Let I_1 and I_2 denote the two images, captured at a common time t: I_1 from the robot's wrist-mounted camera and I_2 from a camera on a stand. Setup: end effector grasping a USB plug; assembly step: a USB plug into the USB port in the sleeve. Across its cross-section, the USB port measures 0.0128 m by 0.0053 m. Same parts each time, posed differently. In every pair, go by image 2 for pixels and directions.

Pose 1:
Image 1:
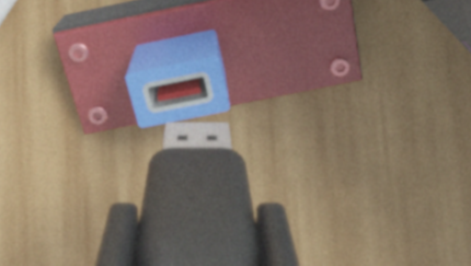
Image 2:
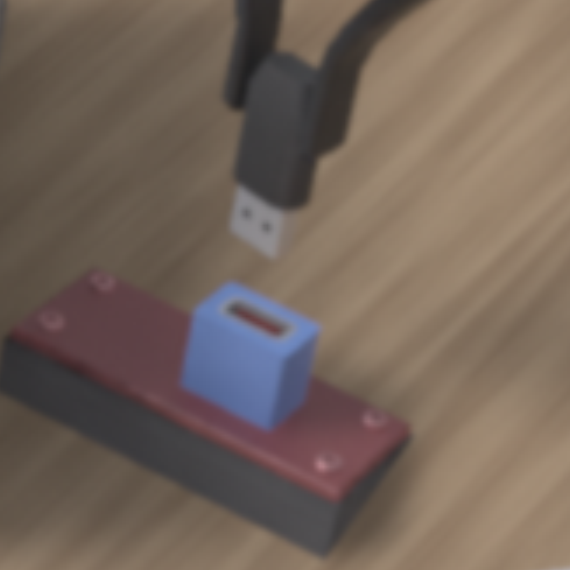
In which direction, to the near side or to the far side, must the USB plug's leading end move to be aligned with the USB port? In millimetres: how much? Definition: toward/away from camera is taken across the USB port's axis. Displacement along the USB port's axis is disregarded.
near side, 3.4 mm
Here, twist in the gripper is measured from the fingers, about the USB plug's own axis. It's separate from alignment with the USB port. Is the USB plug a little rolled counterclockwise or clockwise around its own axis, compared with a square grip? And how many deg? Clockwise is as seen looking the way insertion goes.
0°
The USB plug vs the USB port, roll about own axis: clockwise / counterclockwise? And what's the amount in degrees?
clockwise, 12°
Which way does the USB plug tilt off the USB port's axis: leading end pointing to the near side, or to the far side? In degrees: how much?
0°
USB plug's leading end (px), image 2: [259, 241]
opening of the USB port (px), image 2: [258, 319]
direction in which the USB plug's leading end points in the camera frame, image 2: [-0.22, 0.84, 0.50]

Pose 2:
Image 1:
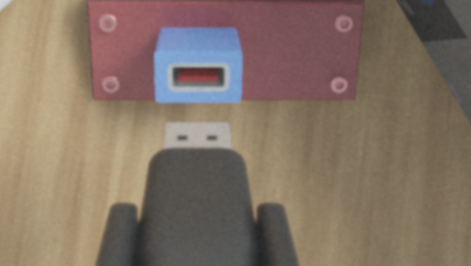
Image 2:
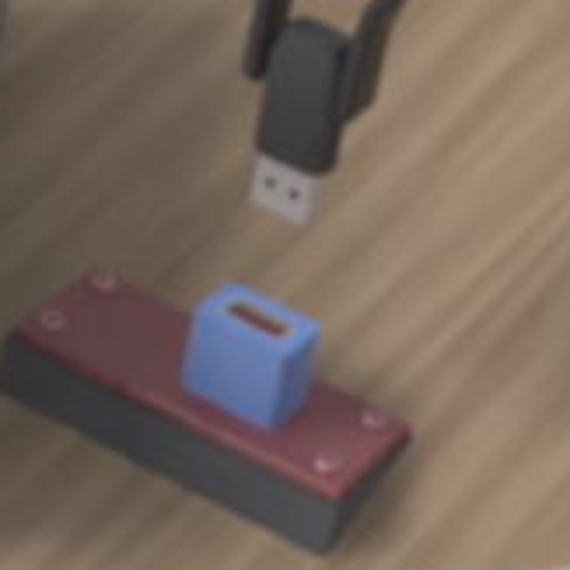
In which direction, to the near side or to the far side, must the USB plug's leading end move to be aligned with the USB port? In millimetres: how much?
0.0 mm
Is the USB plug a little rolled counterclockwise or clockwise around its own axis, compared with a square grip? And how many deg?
0°
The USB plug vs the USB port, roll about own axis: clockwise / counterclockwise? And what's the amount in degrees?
0°
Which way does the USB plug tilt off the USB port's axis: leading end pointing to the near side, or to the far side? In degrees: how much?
0°
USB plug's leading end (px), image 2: [282, 209]
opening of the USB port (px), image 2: [258, 319]
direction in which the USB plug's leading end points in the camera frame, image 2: [-0.22, 0.84, 0.50]
